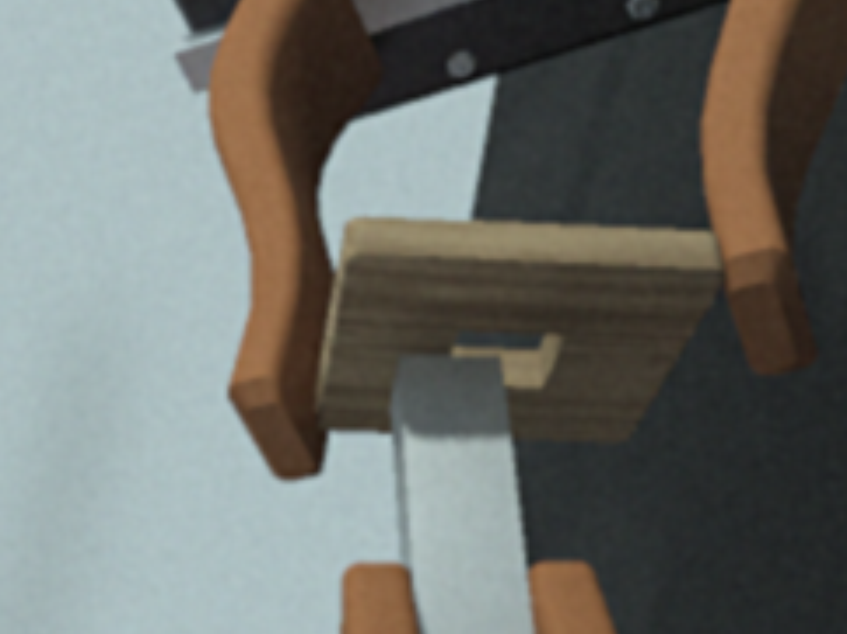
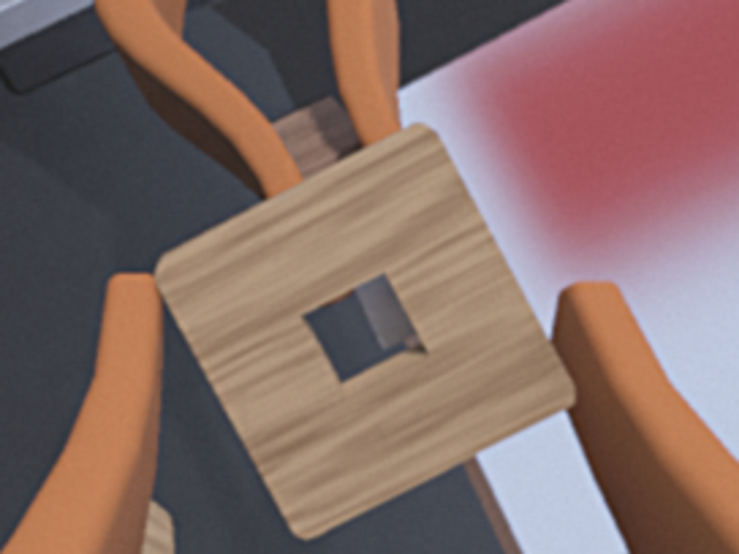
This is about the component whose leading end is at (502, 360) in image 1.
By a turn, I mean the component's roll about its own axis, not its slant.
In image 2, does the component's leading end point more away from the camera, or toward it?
away
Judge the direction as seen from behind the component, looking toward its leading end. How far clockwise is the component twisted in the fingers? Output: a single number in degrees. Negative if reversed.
-29
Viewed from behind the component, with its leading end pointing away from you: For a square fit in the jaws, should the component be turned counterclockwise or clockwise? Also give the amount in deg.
clockwise, 29 degrees
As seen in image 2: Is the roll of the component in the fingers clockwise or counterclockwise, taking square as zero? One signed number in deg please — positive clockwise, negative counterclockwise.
-29
